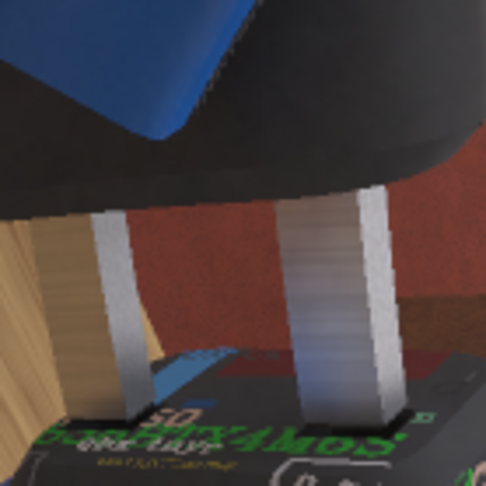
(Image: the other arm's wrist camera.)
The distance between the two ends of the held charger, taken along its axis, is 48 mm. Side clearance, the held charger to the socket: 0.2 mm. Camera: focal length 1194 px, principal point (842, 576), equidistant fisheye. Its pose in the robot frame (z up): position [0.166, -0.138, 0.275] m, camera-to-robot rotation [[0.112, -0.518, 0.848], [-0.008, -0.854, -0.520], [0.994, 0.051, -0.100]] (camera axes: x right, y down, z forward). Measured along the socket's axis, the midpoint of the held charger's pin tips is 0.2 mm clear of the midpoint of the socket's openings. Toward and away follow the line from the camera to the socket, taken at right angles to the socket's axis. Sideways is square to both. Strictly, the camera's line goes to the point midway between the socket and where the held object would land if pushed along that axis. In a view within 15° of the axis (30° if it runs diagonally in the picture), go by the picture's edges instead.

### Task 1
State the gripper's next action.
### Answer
It's lined up and straight, so push it straight in.

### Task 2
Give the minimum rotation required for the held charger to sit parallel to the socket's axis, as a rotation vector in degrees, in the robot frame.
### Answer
[0, 0, 0]

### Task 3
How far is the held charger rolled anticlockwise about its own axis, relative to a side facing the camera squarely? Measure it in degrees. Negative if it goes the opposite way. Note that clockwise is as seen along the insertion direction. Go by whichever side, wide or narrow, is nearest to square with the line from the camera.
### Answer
-35
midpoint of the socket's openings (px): (227, 418)
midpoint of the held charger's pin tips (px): (226, 416)
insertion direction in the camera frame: [-0.04, 0.86, 0.50]
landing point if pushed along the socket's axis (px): (227, 418)
